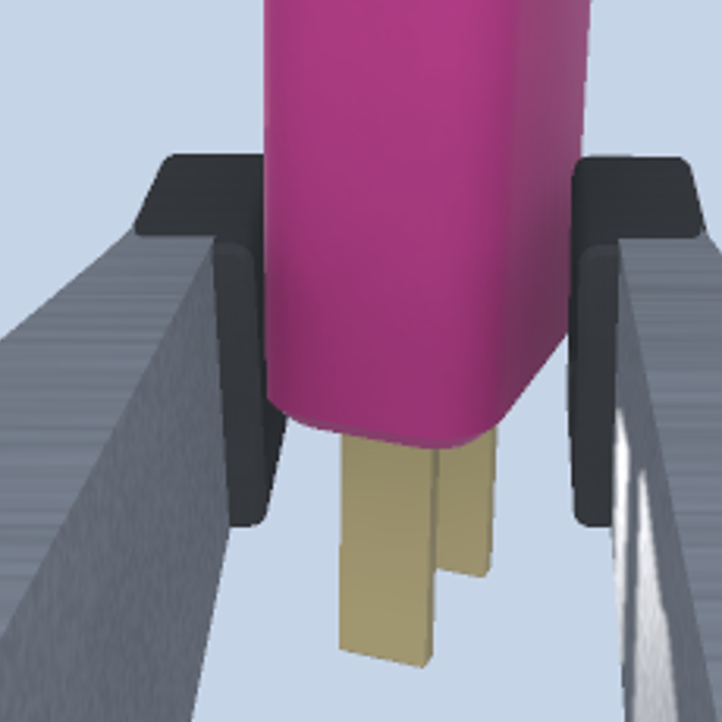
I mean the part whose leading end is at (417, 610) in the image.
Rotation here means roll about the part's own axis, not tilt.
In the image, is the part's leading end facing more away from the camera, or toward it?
Away

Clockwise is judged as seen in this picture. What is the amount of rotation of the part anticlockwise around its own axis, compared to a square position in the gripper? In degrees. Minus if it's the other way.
-18
